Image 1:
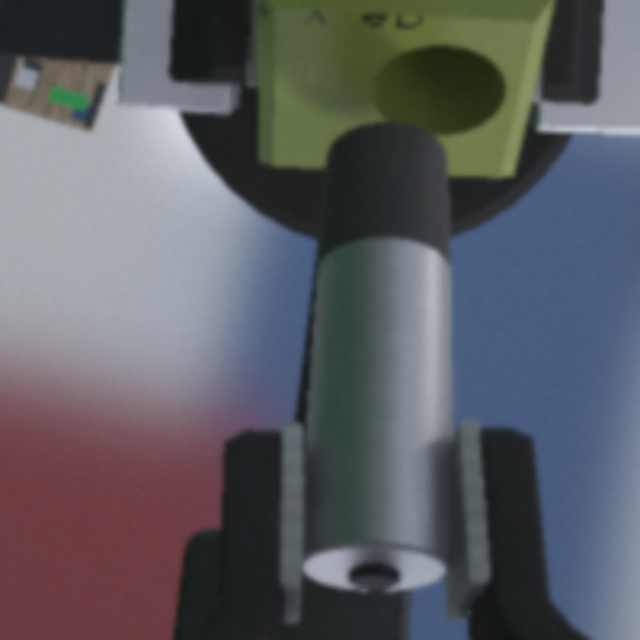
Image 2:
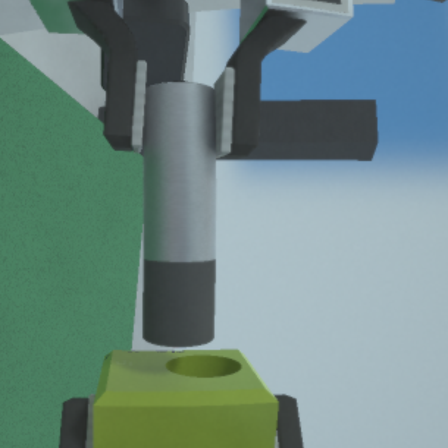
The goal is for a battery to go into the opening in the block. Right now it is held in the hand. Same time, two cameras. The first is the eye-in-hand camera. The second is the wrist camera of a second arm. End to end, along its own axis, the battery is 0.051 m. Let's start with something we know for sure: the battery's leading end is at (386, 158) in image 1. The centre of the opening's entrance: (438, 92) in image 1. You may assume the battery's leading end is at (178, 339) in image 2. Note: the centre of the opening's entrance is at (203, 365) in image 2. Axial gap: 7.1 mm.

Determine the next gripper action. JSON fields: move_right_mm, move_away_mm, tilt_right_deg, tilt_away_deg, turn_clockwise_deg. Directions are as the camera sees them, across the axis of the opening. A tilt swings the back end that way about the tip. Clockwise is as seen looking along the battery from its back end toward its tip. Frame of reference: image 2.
{"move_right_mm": 5.3, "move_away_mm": 4.8, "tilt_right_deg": 0, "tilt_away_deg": 0, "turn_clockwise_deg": 0}
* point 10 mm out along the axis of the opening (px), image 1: (440, 157)
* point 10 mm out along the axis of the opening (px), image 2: (204, 320)
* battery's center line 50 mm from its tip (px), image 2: (179, 89)
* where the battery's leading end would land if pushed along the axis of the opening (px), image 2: (177, 372)
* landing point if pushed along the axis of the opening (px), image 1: (387, 113)
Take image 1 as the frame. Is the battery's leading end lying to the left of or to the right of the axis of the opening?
left
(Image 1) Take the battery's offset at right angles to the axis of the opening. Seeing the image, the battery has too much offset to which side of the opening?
The left
